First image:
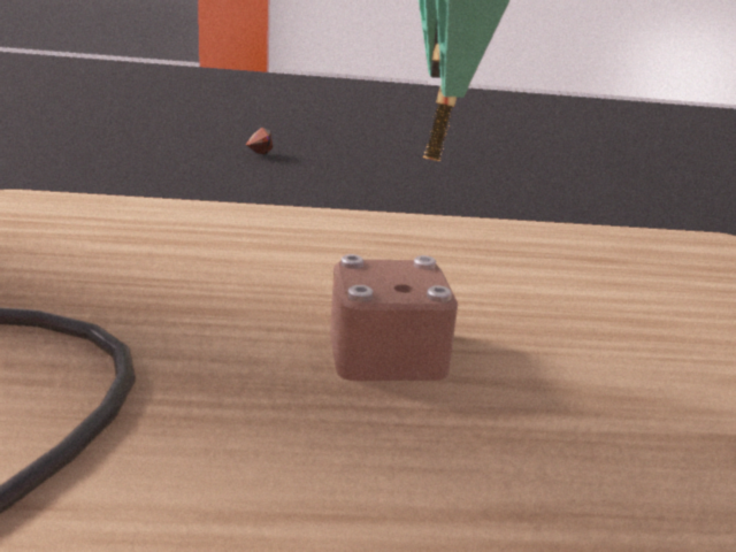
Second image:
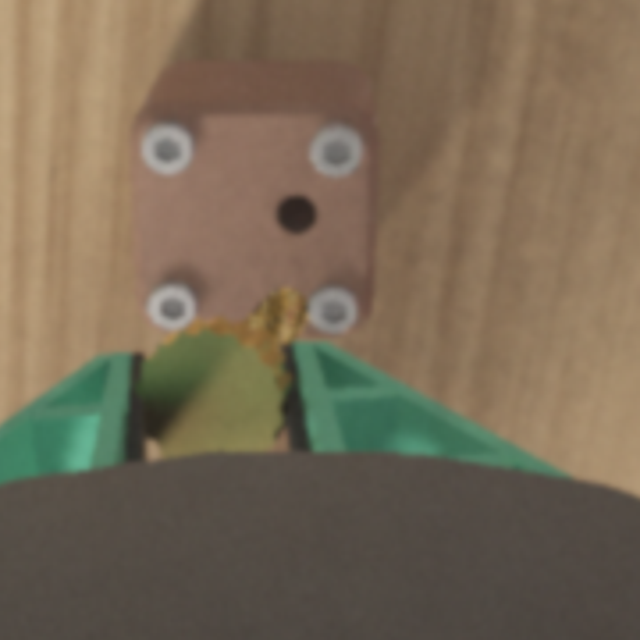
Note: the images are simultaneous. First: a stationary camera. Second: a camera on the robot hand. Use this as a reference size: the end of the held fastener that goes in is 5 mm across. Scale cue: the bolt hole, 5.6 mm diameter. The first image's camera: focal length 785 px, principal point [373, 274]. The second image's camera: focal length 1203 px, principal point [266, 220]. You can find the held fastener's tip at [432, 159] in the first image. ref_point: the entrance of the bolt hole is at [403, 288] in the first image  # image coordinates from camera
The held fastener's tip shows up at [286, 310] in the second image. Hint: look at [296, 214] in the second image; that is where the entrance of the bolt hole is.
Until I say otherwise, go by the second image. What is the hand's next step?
Swing the held fastener's rear end 11 degrees right and 10 degrees away from the camera, pivoting on its tip. Move the held fastener 4.2 mm away from the camera. Then push it straight in.
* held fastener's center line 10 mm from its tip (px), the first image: [441, 121]
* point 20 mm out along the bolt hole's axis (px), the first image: [410, 223]
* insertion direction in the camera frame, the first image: [-0.07, 0.91, 0.41]
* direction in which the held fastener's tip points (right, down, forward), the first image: [-0.22, 0.95, 0.21]
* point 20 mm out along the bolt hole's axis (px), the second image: [292, 276]
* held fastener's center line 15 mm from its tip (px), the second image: [250, 353]
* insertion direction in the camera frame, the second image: [0.05, -0.36, 0.93]
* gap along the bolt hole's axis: 38.2 mm
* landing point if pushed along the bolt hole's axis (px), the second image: [295, 184]
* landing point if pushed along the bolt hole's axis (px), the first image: [418, 288]
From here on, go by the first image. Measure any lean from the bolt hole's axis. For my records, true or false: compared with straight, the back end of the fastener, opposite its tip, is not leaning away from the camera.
False
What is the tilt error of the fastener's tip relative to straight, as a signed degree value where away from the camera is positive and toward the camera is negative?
-13°
